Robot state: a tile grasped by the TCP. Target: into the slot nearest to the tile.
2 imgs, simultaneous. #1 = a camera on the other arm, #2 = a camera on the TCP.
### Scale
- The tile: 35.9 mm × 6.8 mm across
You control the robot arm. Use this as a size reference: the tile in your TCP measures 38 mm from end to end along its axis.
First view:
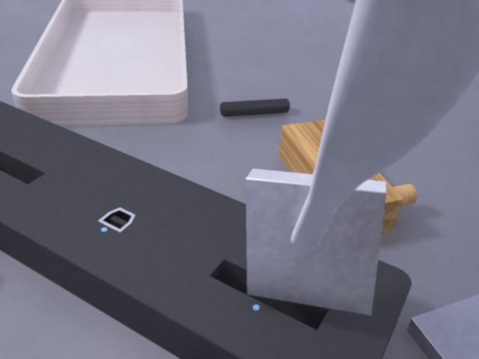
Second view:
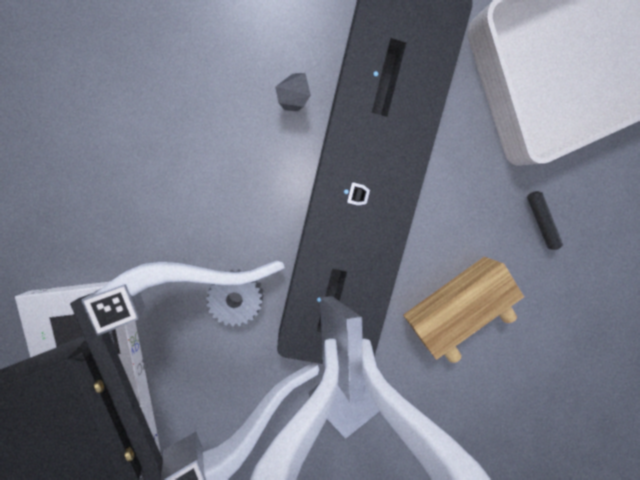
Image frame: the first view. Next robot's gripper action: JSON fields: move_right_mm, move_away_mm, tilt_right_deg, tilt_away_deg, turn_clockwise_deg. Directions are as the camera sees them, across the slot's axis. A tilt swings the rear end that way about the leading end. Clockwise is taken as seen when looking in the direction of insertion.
{"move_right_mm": -12.7, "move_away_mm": 4.6, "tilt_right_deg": 6, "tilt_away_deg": -12, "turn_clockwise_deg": 15}
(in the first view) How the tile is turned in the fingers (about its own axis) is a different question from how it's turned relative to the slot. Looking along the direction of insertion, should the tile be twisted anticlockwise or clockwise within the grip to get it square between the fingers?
clockwise
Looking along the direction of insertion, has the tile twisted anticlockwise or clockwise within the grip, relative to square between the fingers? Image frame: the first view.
anticlockwise
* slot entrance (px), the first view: (267, 292)
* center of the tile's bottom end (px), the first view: (308, 297)
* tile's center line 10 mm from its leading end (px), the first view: (310, 269)
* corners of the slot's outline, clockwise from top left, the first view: (224, 259), (328, 309), (317, 330), (209, 276)
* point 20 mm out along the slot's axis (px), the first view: (272, 247)
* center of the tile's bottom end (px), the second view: (327, 329)
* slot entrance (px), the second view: (331, 301)
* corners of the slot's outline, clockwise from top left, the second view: (332, 268), (347, 271), (331, 334), (316, 331)
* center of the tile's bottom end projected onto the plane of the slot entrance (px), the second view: (325, 323)
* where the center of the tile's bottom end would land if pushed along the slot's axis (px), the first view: (306, 311)
